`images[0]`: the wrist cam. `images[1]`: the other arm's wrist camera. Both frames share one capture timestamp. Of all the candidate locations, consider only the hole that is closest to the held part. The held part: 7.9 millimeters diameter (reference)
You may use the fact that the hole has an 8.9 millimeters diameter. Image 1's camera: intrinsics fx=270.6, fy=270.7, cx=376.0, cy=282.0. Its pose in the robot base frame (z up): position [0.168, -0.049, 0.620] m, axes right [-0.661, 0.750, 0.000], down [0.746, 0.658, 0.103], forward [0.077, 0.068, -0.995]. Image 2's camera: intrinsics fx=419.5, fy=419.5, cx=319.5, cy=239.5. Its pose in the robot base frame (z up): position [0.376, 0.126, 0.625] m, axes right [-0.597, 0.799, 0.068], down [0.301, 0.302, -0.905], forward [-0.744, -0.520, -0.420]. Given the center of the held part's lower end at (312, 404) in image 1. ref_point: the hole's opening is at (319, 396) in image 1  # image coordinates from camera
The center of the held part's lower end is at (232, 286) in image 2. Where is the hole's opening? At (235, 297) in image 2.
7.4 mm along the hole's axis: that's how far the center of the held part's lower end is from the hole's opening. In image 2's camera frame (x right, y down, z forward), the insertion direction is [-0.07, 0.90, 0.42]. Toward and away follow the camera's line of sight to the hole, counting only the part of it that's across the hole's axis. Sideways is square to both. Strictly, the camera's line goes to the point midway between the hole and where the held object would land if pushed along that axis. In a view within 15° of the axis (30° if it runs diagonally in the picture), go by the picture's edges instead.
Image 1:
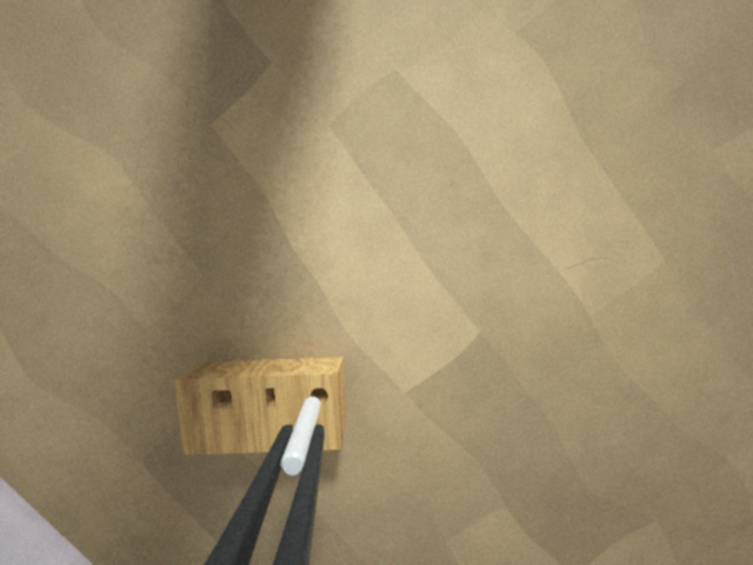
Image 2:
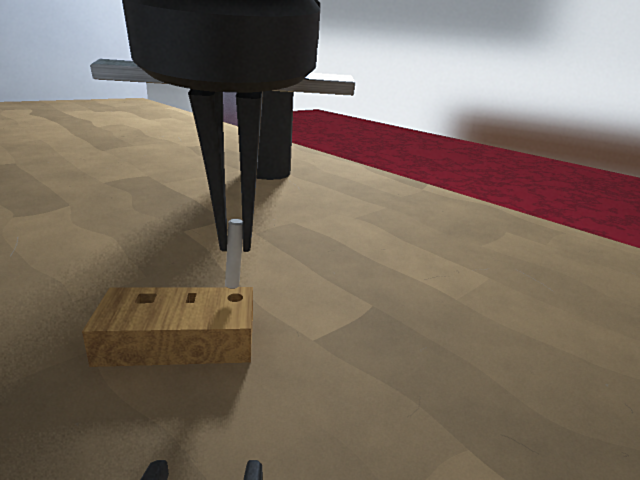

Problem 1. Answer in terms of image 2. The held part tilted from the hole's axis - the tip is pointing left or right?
left
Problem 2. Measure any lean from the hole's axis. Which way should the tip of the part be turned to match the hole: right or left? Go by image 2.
Right
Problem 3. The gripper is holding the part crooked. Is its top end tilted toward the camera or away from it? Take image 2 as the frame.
away
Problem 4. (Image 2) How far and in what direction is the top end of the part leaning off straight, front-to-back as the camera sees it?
2° away from the camera
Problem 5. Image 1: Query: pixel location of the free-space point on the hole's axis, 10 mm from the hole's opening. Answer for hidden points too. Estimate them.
(314, 407)
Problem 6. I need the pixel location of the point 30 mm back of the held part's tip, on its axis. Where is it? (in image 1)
(298, 447)
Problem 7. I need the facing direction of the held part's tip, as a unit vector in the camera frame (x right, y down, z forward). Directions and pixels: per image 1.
[-0.07, -0.06, 1.00]
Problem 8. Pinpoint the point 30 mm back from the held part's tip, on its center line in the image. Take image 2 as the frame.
(235, 236)
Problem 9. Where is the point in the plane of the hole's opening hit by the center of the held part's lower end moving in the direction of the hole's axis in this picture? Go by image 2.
(232, 297)
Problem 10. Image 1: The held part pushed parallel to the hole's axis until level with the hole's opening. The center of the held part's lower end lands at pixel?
(315, 396)
